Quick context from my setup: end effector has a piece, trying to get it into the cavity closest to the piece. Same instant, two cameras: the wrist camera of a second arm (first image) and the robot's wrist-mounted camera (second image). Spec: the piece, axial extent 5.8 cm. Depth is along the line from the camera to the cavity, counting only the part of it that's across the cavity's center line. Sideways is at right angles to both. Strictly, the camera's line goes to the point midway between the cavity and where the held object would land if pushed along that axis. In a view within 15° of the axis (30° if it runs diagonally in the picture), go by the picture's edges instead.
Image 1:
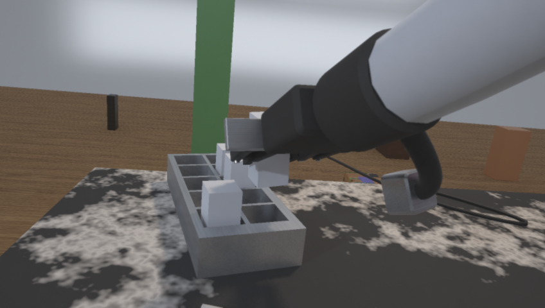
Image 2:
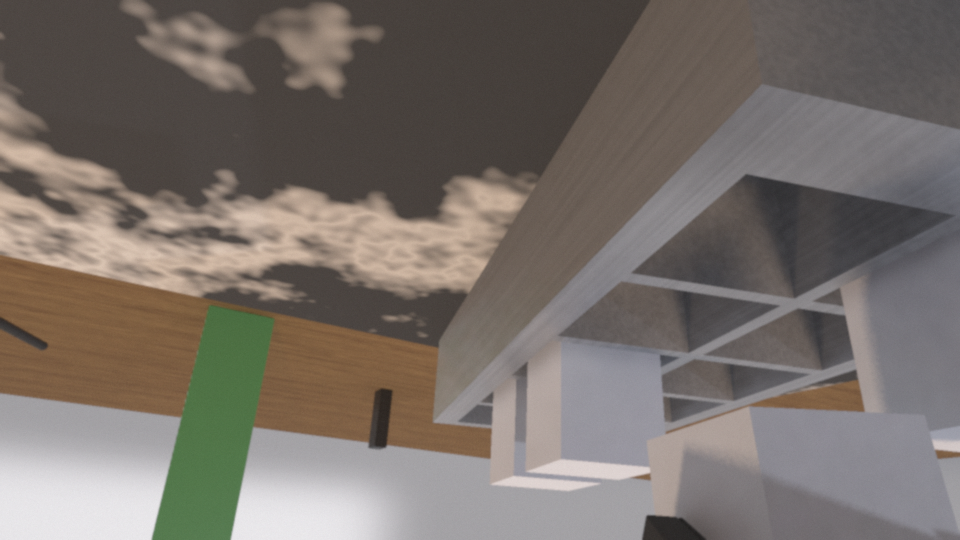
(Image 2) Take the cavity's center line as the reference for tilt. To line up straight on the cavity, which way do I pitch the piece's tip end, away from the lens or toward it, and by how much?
Away from the lens, 2°
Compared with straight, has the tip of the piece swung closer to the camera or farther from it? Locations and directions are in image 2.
closer
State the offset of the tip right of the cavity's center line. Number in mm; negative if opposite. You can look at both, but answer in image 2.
-4.2
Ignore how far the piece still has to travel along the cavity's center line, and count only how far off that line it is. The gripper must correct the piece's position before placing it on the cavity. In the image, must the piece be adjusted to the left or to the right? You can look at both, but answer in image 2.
To the right
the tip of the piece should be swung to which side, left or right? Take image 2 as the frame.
right
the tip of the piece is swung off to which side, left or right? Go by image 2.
left
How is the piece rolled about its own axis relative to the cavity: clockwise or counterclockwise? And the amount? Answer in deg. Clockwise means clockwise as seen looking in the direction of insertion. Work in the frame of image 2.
0°
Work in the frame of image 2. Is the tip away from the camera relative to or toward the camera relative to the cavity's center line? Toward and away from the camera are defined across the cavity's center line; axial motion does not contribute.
Away
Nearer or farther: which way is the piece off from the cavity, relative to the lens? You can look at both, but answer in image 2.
Farther
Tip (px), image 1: (267, 180)
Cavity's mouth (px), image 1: (263, 213)
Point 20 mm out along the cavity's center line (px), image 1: (265, 192)
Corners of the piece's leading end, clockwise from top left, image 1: (247, 176), (276, 173), (288, 184), (257, 188)
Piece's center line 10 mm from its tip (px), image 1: (268, 169)
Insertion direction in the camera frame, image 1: [-0.09, 0.95, 0.28]
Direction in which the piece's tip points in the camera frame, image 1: [-0.04, 0.95, 0.31]
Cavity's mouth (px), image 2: (774, 247)
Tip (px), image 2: (772, 429)
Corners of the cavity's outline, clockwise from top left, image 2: (630, 273), (746, 173), (956, 215), (794, 298)
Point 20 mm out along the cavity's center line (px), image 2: (793, 364)
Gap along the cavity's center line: 29.4 mm
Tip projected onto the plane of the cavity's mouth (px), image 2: (747, 254)
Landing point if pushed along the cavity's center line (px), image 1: (264, 211)
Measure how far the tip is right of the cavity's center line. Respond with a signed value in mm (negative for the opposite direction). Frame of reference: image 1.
0.9
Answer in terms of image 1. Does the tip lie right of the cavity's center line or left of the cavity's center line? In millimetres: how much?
0.9 mm right
